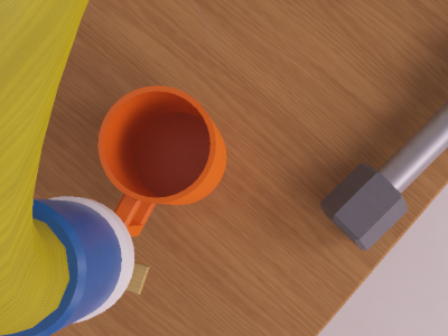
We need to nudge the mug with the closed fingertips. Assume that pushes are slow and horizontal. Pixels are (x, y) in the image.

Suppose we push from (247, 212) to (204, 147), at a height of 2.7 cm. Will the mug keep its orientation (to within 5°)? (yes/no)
no
